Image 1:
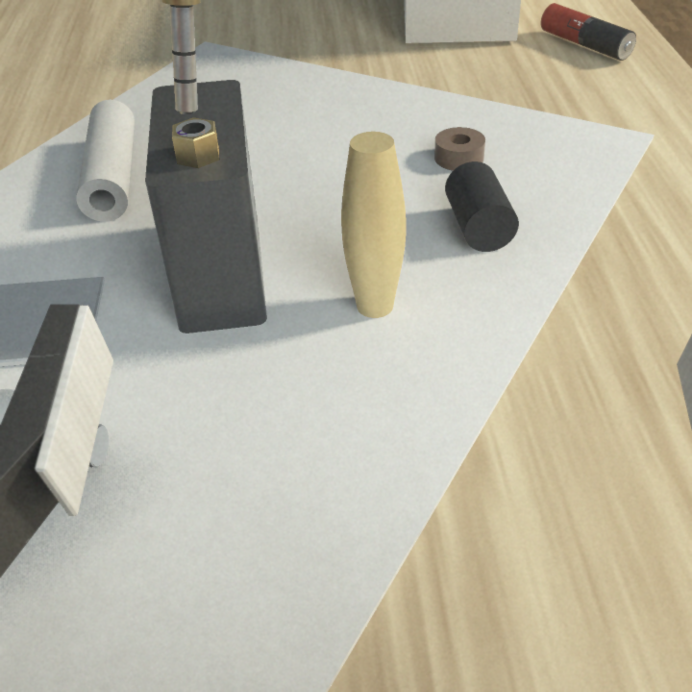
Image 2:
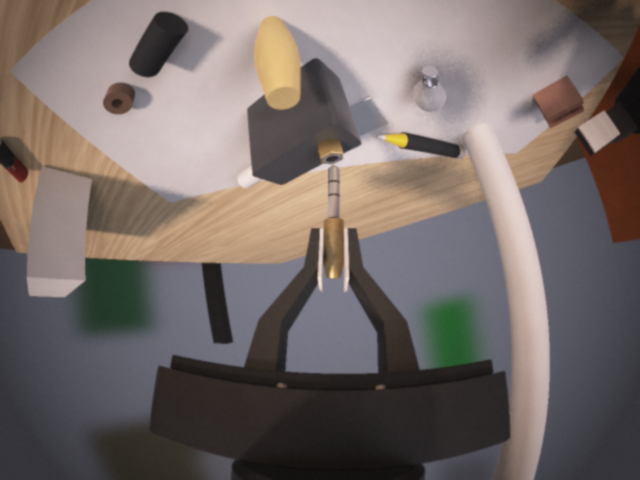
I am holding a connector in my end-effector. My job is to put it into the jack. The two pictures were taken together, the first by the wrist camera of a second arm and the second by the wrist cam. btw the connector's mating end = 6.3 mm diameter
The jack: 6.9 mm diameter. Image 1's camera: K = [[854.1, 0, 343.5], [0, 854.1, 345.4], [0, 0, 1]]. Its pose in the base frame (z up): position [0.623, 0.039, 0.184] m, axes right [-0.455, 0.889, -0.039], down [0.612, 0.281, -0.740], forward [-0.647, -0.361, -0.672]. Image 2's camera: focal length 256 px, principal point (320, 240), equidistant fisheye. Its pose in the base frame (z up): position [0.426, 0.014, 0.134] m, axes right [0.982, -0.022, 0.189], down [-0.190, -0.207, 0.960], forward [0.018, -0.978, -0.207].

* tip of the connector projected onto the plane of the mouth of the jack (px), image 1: (189, 127)
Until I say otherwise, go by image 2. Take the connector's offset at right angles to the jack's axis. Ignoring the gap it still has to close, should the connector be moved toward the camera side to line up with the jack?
Yes
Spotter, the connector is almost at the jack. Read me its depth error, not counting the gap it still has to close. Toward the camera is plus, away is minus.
-1 mm
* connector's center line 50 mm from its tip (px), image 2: (333, 260)
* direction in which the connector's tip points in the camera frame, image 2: [0.02, -0.98, 0.20]
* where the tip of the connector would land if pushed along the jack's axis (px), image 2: (332, 160)
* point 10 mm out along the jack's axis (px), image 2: (336, 174)
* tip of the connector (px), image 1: (186, 112)
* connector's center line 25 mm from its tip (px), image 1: (182, 21)
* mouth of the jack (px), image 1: (193, 128)
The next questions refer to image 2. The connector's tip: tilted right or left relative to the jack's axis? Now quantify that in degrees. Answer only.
right, 12 degrees
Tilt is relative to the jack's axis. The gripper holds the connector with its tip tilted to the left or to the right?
The tip is tilted to the right.
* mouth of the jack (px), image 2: (332, 158)
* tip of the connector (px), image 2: (333, 167)
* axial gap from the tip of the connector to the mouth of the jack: 5 mm
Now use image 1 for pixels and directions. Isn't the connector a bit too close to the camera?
No
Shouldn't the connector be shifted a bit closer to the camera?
Yes
